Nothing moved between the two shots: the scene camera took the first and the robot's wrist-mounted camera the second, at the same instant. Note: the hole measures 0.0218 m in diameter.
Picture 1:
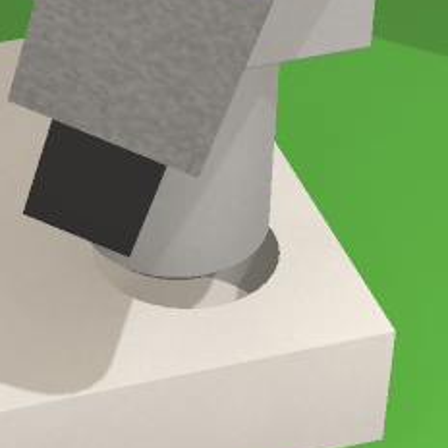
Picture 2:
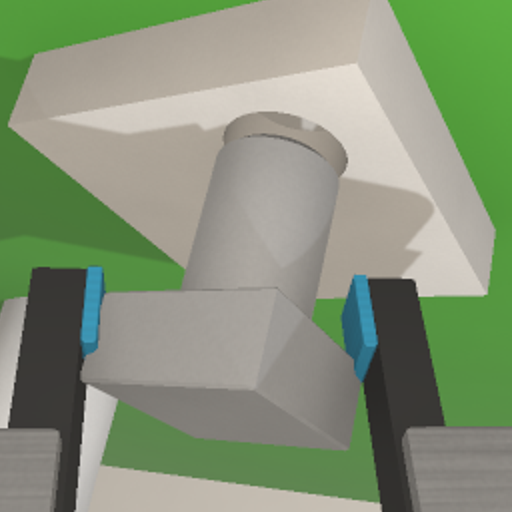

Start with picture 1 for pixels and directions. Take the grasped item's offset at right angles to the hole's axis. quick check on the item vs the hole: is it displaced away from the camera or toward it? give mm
away from the camera, 1 mm
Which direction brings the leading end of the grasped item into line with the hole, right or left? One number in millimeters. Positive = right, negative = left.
1
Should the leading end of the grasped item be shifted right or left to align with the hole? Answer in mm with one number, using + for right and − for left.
1
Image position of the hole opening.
(185,249)
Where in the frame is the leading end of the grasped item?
(175,232)
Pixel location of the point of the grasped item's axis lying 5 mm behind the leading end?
(176,198)
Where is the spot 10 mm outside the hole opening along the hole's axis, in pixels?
(188,179)
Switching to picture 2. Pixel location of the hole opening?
(285,152)
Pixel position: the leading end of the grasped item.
(280,165)
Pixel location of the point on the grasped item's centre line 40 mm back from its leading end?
(228,382)
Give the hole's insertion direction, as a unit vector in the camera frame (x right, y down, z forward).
[0.19, -0.93, 0.32]
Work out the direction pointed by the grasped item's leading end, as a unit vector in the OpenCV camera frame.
[0.19, -0.93, 0.32]
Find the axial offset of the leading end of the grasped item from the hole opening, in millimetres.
2 mm
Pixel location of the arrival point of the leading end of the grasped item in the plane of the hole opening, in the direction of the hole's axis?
(282,156)
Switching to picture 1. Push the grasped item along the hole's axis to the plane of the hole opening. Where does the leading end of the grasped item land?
(174,245)
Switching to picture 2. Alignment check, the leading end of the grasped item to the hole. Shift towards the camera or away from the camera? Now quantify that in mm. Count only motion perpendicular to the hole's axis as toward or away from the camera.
Towards, 1 mm
